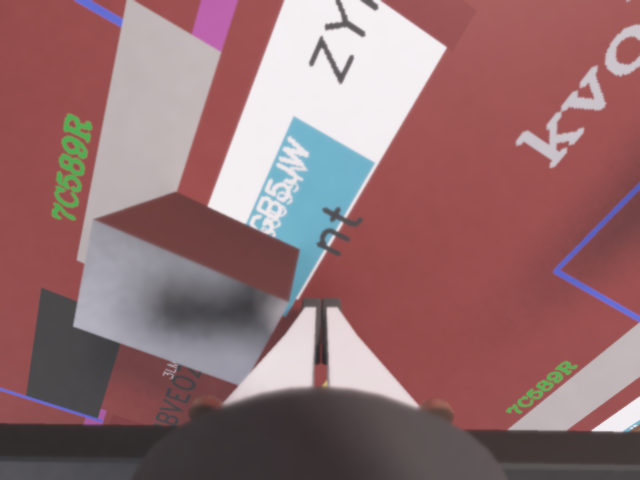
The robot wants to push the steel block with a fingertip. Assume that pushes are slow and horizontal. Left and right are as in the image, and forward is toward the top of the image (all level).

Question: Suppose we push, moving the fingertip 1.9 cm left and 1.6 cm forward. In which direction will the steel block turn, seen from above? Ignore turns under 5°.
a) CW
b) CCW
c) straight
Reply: b

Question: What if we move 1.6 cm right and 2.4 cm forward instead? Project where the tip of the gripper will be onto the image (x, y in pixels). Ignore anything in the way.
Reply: [369, 245]

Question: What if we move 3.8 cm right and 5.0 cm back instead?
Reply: [409, 404]

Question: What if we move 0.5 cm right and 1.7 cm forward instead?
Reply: [335, 266]
